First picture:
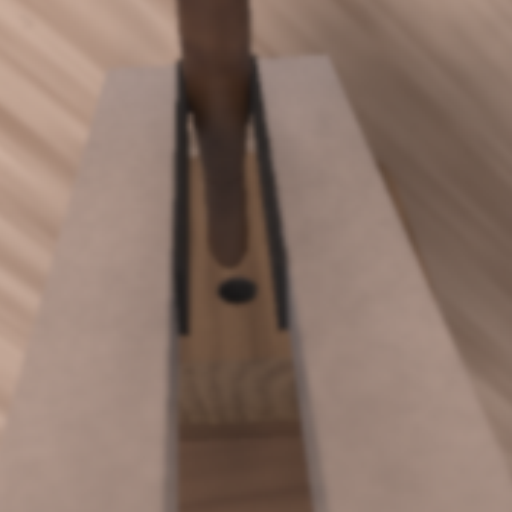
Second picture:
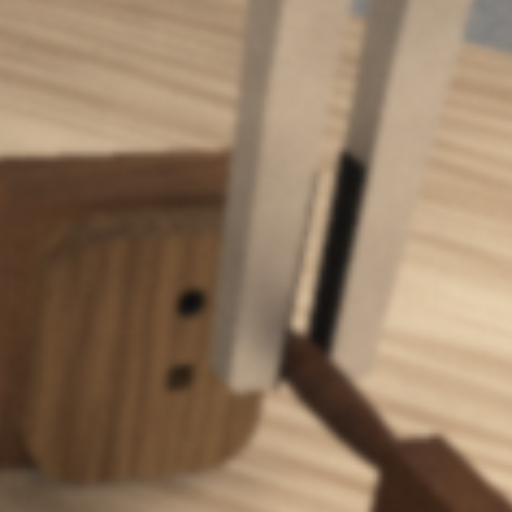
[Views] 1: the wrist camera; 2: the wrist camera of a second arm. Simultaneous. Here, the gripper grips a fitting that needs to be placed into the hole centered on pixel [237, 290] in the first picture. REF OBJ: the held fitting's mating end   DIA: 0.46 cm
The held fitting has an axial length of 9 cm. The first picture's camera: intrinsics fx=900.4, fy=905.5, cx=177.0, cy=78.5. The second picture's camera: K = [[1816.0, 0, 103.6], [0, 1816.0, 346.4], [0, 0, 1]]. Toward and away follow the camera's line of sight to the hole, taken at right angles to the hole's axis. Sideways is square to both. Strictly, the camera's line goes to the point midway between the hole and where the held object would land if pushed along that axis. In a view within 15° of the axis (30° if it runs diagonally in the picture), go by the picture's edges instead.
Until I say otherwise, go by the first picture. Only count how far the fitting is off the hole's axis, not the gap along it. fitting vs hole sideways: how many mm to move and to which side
0.7 mm, right
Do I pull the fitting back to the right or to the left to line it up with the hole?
right
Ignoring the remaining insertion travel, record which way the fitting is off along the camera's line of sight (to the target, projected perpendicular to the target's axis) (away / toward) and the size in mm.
Toward, 7.2 mm
